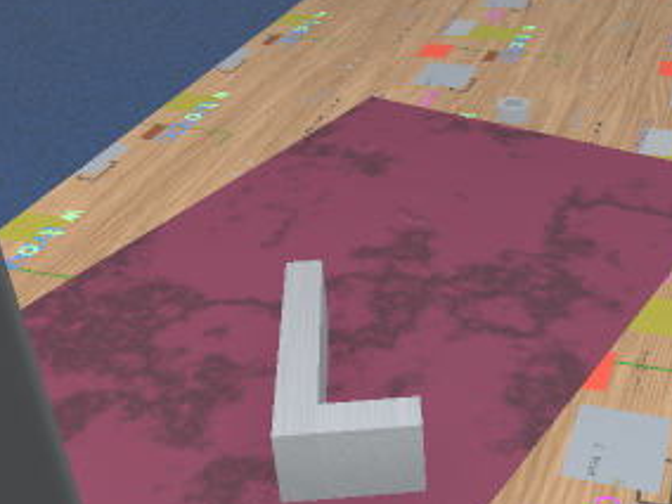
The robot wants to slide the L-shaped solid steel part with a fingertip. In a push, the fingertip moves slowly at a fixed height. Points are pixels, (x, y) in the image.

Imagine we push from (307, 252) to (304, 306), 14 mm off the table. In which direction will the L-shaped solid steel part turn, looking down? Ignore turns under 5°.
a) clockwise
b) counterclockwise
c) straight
c
